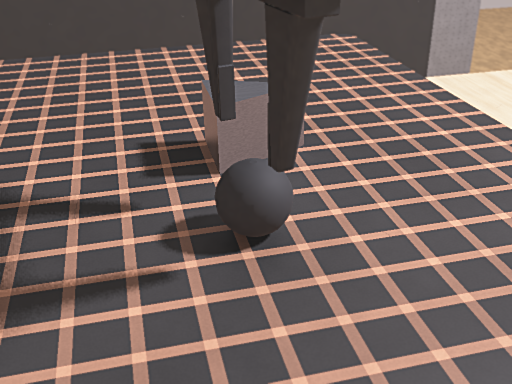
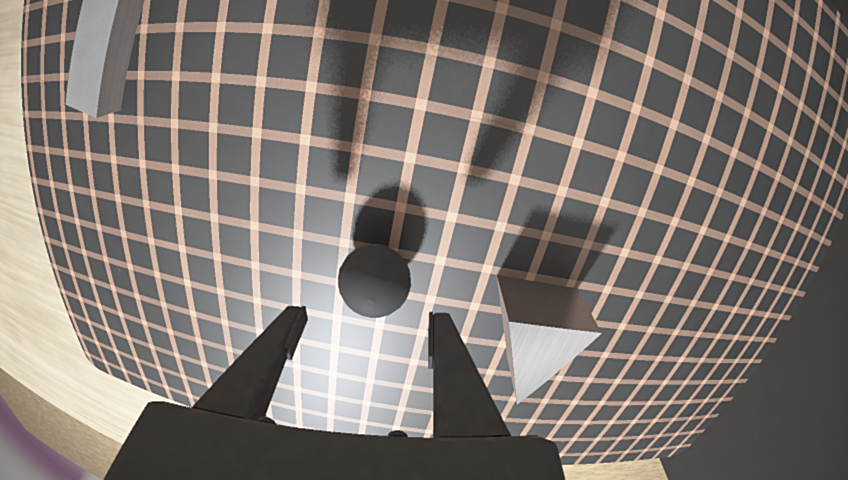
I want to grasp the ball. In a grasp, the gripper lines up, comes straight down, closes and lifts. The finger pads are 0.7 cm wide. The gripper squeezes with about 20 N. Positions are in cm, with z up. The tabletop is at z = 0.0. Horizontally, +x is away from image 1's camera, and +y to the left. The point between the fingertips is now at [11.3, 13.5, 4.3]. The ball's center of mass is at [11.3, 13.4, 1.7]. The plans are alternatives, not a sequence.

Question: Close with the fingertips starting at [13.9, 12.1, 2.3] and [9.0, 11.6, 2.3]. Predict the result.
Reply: It slips out as the fingers close.

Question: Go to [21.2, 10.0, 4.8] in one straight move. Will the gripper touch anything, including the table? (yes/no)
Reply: no

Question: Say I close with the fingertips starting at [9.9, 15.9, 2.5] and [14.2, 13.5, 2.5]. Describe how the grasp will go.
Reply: It slips out as the fingers close.

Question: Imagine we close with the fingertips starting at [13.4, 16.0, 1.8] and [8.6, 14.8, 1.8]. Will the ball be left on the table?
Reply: Yes.

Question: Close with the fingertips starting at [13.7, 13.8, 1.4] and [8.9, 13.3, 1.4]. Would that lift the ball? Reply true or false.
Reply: true

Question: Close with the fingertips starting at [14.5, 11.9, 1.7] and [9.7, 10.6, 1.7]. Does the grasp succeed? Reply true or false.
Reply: false

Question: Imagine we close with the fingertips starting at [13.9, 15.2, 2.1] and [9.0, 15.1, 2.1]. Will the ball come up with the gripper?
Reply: No

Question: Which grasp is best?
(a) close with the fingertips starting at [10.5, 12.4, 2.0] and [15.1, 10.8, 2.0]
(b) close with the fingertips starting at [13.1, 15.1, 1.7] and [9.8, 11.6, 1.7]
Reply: (b)

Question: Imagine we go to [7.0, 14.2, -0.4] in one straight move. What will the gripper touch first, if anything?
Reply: The ball

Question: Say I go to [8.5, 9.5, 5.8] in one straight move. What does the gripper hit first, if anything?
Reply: Nothing
